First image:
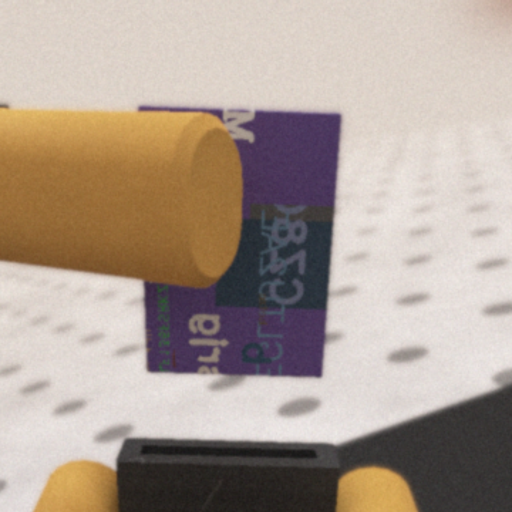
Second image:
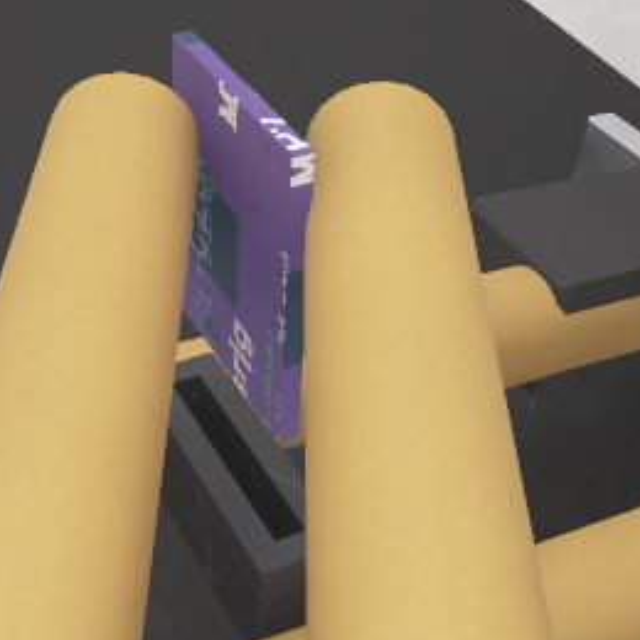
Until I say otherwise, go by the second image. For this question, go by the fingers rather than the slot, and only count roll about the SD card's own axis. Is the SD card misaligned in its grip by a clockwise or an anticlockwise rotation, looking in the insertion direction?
Anticlockwise
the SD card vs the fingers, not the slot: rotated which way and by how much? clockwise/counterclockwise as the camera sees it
counterclockwise, 28°
